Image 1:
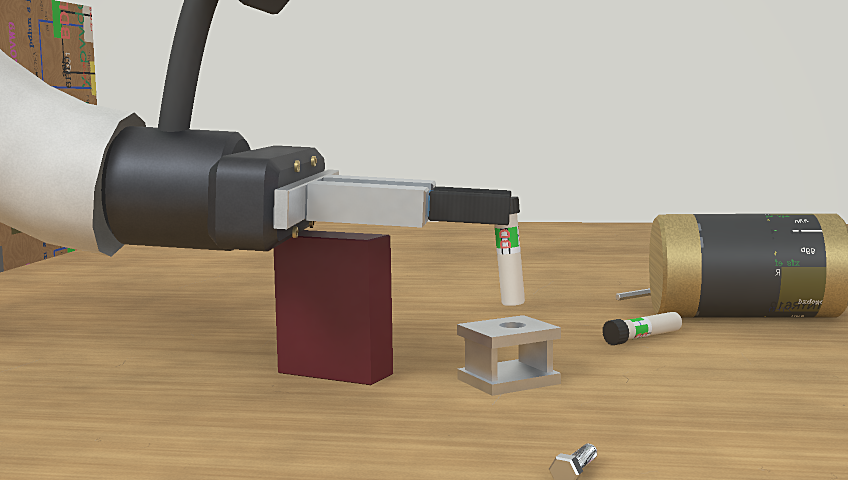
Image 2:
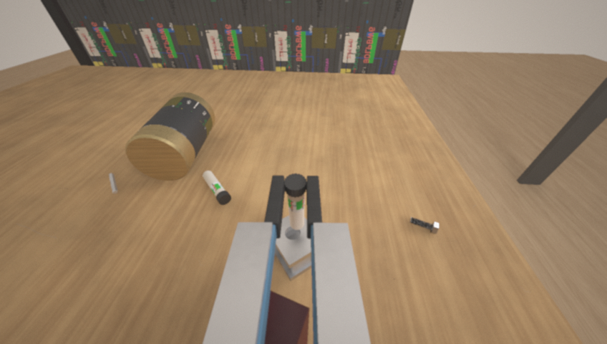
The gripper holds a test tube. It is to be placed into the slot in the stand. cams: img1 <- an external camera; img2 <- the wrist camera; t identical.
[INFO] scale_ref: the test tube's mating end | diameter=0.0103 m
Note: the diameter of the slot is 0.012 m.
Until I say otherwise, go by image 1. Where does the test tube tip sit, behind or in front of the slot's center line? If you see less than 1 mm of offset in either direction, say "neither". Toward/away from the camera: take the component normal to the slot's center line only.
in front

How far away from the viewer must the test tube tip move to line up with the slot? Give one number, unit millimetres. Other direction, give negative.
4

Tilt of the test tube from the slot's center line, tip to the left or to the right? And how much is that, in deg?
5 deg right

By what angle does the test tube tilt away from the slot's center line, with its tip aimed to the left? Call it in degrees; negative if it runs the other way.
-5
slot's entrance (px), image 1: x=512, y=325
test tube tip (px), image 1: x=513, y=303
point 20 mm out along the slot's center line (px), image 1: x=512, y=280
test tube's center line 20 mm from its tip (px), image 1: x=509, y=258
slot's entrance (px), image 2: x=292, y=232
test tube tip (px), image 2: x=297, y=224
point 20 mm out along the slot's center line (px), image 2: x=291, y=216
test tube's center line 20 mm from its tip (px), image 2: x=296, y=208
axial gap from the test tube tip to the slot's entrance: 11 mm
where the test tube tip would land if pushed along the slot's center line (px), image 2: x=297, y=232
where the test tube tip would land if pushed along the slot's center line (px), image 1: x=513, y=326

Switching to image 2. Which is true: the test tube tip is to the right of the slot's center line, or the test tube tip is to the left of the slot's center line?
right

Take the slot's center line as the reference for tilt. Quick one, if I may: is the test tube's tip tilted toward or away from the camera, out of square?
Away

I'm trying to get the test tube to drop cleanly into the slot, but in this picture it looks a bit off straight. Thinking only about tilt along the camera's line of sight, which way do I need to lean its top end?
Away from the camera
